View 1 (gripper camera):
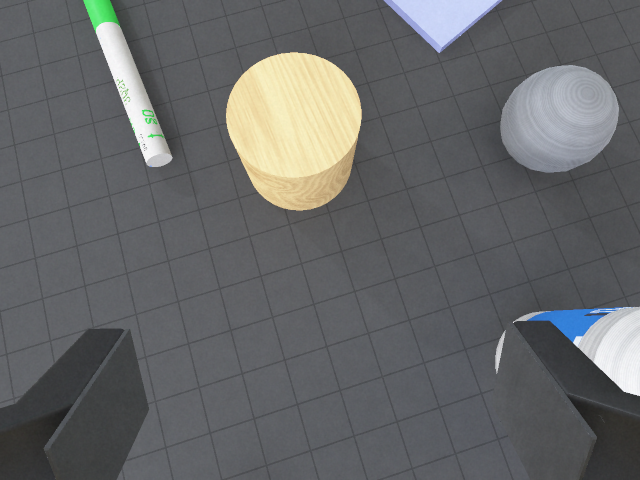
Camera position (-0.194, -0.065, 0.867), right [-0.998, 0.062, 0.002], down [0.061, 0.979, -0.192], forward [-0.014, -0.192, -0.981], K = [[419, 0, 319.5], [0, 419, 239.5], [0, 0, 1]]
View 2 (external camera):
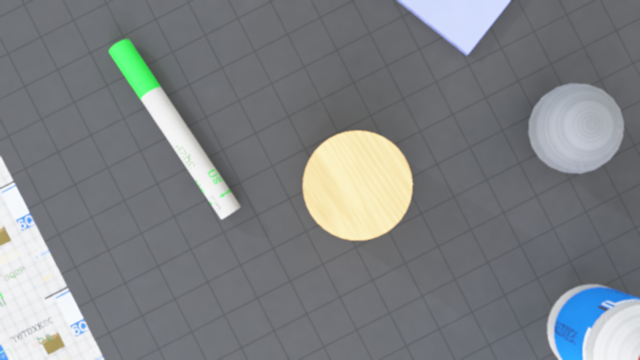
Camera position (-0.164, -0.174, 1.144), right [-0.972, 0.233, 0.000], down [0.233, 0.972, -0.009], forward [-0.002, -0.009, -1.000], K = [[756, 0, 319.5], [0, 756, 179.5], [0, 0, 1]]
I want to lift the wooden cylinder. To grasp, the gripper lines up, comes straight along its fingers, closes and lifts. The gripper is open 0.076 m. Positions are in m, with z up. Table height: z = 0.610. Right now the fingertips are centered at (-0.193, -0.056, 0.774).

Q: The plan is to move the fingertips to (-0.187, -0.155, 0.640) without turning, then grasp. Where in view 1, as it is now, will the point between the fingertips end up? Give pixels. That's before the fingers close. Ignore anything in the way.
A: (296, 163)

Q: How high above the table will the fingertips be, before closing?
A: 0.030 m

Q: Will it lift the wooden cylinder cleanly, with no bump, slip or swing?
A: Yes
